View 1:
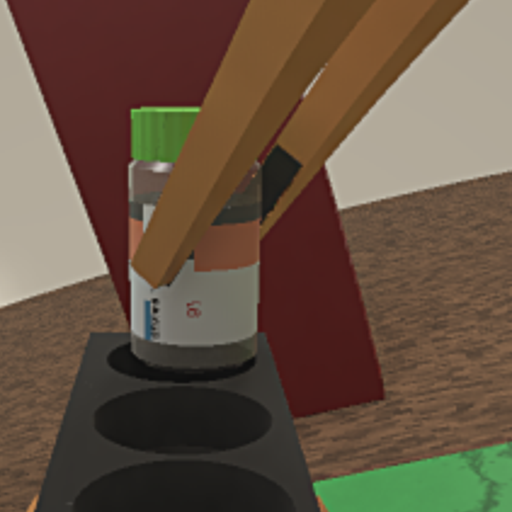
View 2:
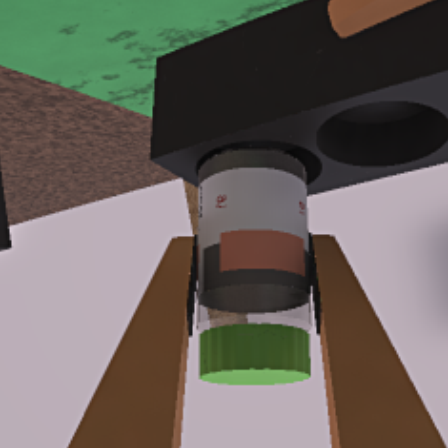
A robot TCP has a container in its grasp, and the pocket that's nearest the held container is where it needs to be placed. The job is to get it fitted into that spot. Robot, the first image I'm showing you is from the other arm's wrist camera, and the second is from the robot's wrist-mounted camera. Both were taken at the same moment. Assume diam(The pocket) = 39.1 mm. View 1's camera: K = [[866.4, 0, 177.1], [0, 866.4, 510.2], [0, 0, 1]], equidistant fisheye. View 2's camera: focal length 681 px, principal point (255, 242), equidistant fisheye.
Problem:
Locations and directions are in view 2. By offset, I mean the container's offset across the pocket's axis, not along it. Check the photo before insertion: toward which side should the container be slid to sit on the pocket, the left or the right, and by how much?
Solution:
The right, 2 mm
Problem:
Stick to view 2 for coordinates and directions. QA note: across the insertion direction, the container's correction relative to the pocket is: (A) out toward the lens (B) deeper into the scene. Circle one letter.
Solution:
B
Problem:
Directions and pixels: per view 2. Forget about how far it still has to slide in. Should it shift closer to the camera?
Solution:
No
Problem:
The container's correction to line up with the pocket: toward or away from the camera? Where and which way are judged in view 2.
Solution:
Away
